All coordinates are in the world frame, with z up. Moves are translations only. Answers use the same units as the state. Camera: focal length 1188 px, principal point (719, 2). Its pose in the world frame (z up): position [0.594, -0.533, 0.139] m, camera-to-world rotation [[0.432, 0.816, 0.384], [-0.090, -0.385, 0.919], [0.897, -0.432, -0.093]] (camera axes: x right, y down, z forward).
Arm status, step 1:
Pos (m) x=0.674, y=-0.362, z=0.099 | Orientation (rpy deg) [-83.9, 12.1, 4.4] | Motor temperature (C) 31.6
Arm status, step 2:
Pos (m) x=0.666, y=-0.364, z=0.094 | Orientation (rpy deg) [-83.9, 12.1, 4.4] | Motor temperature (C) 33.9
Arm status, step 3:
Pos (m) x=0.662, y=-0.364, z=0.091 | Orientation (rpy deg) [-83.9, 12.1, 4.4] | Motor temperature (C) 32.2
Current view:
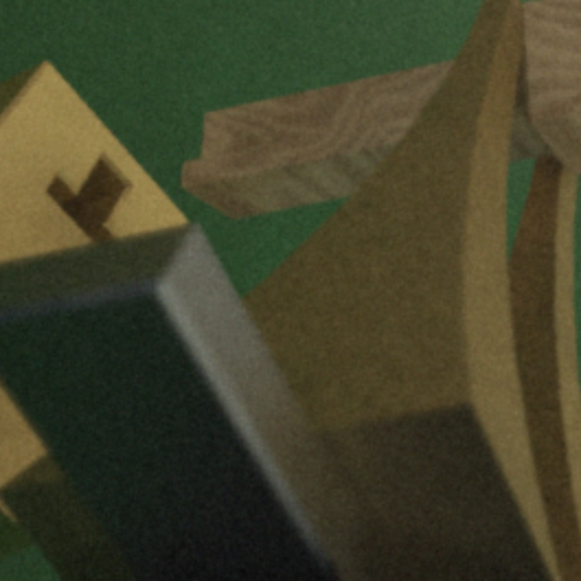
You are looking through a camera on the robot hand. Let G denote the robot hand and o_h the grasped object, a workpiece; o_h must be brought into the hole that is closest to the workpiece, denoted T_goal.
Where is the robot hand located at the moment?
x=0.662, y=-0.364, z=0.091

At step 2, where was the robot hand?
x=0.666, y=-0.364, z=0.094

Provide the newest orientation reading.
[-83.9, 12.1, 4.4]

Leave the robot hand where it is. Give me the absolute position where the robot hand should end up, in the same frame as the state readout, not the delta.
x=0.662, y=-0.364, z=0.091
